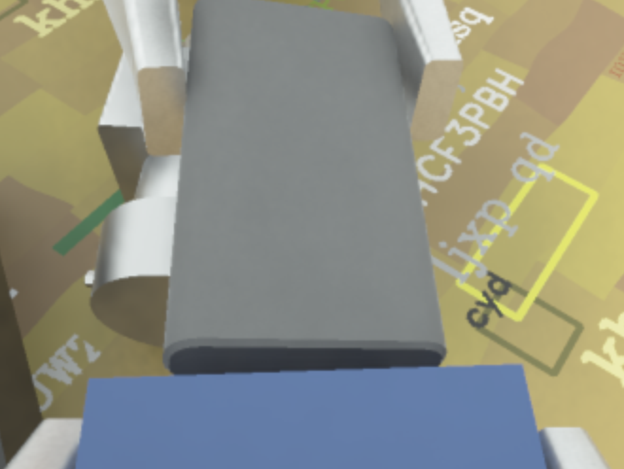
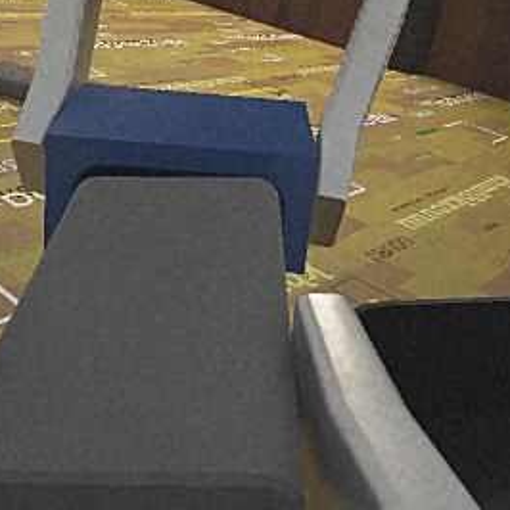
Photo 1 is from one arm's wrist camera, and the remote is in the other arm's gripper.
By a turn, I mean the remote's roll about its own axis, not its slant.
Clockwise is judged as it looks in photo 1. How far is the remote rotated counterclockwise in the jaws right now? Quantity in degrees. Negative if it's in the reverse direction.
-4.7

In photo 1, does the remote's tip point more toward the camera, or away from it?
Toward

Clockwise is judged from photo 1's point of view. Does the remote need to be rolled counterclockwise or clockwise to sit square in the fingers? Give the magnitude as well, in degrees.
Counterclockwise, 4.7 degrees

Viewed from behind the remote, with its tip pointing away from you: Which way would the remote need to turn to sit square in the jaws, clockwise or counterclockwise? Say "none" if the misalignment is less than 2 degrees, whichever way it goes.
Clockwise

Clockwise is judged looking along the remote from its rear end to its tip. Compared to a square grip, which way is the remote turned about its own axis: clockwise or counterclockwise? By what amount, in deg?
Counterclockwise, 4.7 degrees
